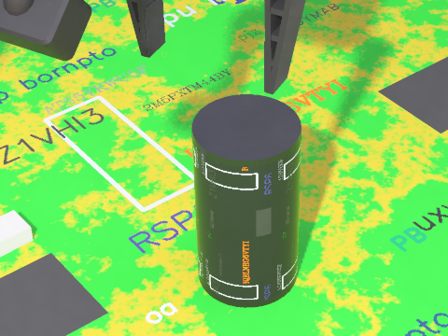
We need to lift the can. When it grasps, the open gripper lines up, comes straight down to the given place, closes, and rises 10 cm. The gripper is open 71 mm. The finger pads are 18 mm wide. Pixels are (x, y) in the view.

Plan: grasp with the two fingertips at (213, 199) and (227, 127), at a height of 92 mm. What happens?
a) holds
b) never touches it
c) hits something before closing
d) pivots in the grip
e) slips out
a
